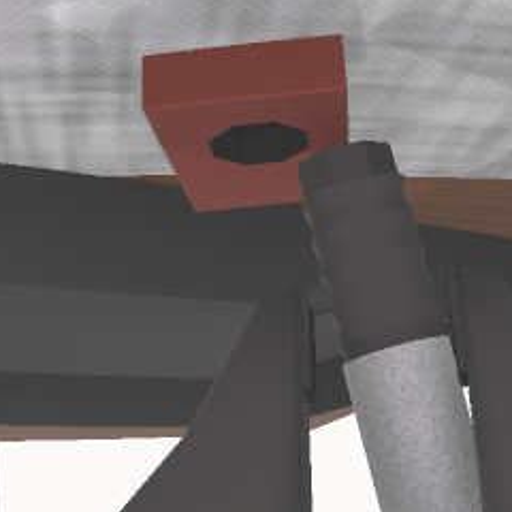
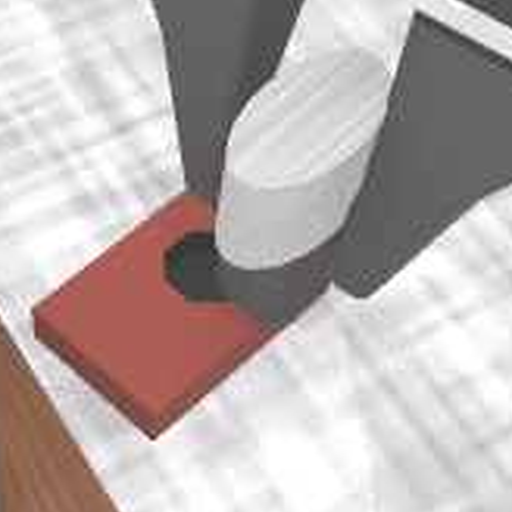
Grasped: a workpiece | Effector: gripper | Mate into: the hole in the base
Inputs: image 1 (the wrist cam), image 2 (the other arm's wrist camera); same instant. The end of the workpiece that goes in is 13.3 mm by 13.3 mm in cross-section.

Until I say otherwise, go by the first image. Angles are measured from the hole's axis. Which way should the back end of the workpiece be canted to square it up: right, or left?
It should be canted left.
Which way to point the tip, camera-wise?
Away from the camera.
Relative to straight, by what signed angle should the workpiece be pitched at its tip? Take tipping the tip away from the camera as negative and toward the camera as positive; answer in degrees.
-6°
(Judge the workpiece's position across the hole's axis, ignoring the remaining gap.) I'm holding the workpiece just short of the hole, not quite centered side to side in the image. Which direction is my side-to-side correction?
Leftward.
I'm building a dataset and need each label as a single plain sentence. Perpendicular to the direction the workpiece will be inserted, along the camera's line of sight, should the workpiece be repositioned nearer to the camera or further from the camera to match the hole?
It should be repositioned further from the camera.
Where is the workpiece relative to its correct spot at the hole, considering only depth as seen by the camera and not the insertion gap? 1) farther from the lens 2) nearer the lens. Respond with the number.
2
